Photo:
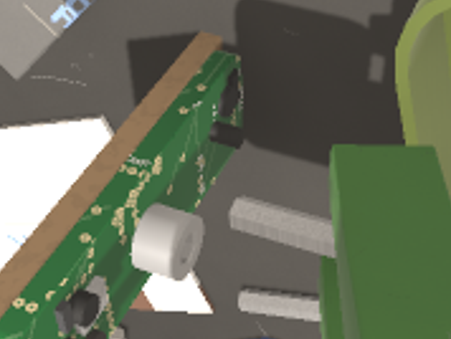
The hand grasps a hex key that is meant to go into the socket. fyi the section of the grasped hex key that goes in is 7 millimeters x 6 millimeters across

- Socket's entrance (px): (188, 249)
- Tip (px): (235, 211)
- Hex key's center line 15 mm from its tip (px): (304, 231)
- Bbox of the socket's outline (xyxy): [181, 233, 195, 265]
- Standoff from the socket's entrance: 8.1 mm
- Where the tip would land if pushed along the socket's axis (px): (198, 200)
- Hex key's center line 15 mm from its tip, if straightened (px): (306, 233)
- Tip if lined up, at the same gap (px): (224, 260)

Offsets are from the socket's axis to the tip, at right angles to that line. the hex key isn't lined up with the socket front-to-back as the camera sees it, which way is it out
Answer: forward, toward the camera

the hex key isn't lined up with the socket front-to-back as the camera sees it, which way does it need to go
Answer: back, away from the camera

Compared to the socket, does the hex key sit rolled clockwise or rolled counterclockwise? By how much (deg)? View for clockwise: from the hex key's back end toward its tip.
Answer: Unclear from this view: probably between 24° clockwise and 10° counterclockwise. A closer look or another angle would help.
